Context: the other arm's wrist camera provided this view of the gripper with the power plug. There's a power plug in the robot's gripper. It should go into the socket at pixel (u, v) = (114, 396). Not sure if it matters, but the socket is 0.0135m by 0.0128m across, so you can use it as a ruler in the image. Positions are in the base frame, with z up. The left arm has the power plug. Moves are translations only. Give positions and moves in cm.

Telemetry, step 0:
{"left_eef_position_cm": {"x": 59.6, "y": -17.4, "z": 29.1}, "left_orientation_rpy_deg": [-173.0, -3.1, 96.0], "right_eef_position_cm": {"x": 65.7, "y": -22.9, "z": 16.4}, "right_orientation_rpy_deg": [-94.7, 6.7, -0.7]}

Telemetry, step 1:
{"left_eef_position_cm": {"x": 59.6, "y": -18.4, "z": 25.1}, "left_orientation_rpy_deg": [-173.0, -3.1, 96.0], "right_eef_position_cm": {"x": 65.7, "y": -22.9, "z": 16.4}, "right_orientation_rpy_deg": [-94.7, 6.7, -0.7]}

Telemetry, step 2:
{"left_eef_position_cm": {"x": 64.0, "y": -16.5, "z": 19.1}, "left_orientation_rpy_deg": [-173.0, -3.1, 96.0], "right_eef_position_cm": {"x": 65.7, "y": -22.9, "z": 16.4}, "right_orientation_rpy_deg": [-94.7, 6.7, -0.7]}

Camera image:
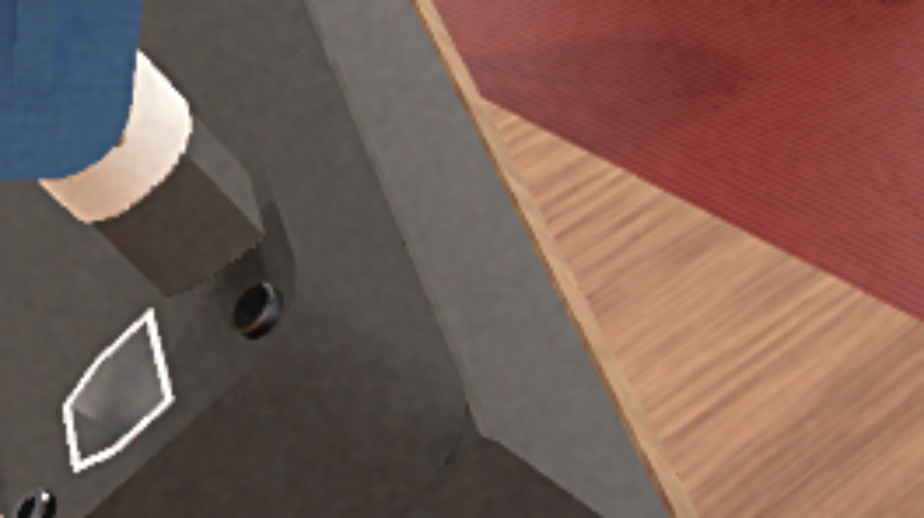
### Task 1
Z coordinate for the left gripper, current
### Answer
19.1
